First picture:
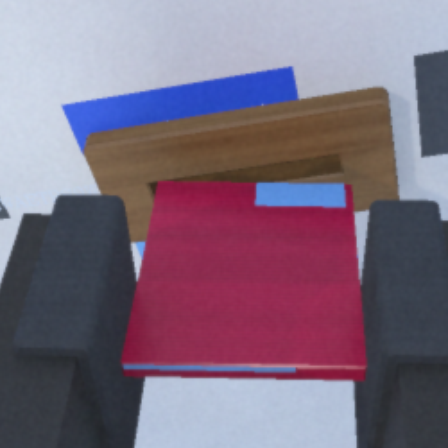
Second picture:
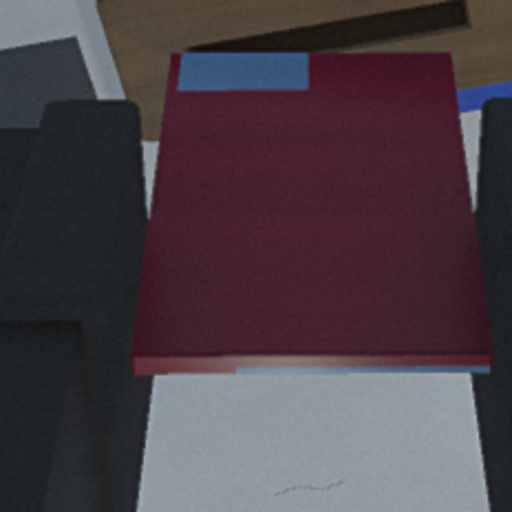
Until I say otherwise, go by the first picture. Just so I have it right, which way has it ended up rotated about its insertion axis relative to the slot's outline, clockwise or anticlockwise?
Clockwise
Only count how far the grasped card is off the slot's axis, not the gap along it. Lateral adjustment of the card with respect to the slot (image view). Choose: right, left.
Left
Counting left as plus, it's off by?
-1.4 mm
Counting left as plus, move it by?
1.4 mm
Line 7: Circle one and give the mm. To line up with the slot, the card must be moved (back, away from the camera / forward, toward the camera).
Back, away from the camera, 0.7 mm
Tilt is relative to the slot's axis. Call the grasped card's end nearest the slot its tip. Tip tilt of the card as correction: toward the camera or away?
As correction, the tip should be tilted 4° toward the camera.
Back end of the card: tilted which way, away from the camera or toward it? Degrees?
Toward the camera, 4°
